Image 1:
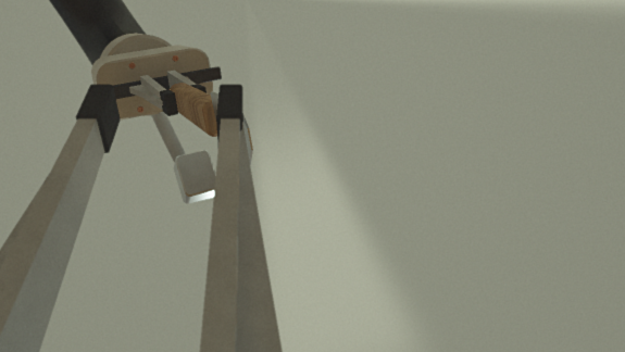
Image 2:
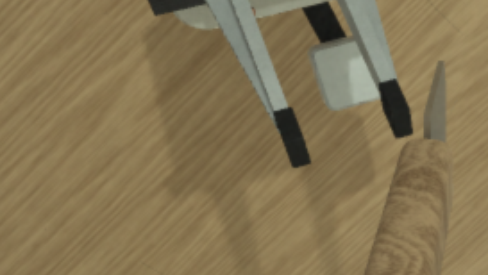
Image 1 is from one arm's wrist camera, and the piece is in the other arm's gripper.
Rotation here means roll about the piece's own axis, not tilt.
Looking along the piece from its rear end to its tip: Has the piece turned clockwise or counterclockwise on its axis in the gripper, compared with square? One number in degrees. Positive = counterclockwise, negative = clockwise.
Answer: -2.9
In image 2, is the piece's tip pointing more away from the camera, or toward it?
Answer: away
